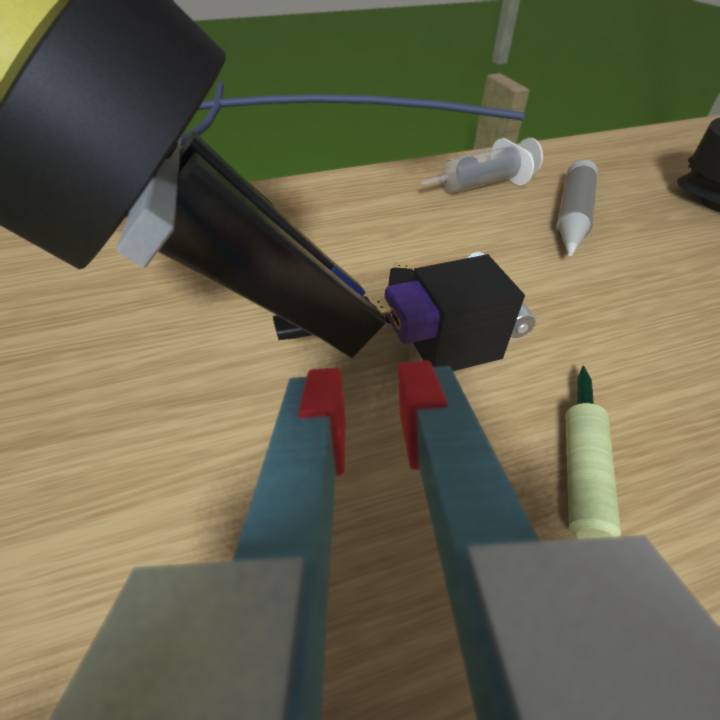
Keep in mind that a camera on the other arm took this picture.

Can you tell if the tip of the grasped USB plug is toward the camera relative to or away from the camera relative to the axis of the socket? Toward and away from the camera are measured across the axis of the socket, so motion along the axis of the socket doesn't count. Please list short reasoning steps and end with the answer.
Leading end at (387, 305), socket at (395, 318)
Gap along the axis ≈ 1.1 mm
Pushed straight in, it lands at (390, 304)
Its miss has a component of 2.2 px away from the camera
Scale that way ≈ 0.79 px/mm
Offset = 2.2 / 0.79 = 2.8 mm
=> away
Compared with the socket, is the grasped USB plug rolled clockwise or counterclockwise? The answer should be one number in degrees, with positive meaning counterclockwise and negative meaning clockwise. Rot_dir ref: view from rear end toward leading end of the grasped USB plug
+3
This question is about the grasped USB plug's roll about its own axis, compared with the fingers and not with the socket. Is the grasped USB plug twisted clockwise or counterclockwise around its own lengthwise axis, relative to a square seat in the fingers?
clockwise
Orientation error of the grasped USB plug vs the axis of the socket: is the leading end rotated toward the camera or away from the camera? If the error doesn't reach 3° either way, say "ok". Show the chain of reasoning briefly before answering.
If it were straight, the grasped USB plug would be seen about 72° from end-on
It's seen about 72° from end-on
Its rear end leans 72 - 72 = 0°
=> ok
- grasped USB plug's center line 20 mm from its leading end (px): (339, 315)
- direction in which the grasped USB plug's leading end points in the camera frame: [0.95, -0.22, 0.21]
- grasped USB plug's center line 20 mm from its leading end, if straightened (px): (339, 315)
